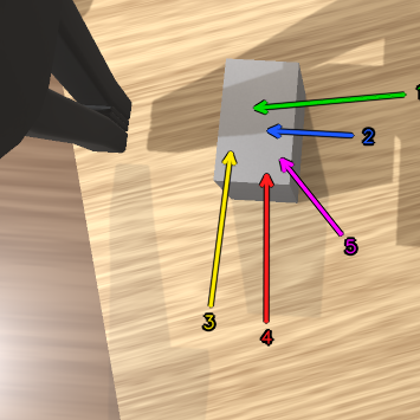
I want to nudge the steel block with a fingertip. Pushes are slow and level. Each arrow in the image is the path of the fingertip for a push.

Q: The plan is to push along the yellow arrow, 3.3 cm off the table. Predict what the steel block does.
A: It slides, and turns clockwise by about 10° (seen from above).
